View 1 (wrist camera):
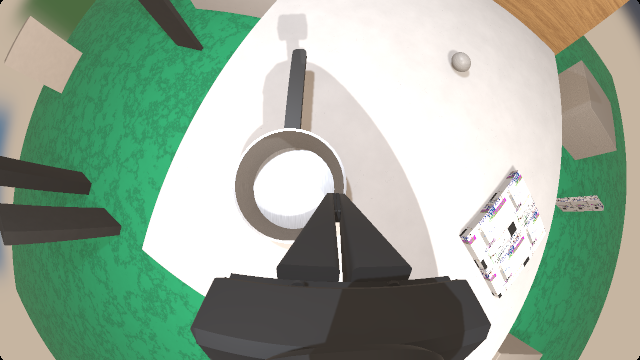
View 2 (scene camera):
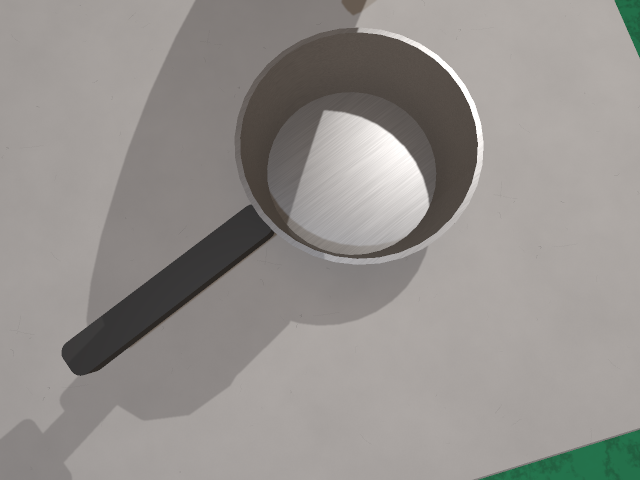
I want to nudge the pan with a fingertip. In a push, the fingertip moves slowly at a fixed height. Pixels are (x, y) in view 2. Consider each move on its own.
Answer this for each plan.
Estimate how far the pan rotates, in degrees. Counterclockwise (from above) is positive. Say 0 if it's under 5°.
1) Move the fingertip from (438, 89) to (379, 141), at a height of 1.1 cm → 0
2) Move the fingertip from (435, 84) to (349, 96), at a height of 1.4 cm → 21
